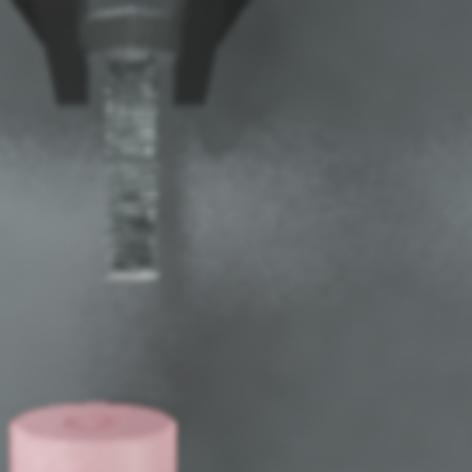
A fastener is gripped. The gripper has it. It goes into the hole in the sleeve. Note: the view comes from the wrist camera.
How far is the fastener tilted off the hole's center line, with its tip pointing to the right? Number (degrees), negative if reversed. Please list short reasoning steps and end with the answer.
Tip at (132, 278)
20 mm back along its center line: (131, 94)
If it were straight, that would be at (132, 92)
The difference has a component of 0.9 px to the left
At about 9.25 px/mm, that's 0.9 / 9.25 = 0.1 mm
Its back end leans asin(0.1 / 20) = 0° that way
Answer: 0
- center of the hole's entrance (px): (93, 422)
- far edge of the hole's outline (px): (93, 414)
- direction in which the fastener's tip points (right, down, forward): [0.01, 1.00, 0.05]
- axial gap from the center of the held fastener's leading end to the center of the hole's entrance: 16.1 mm
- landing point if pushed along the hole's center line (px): (132, 420)
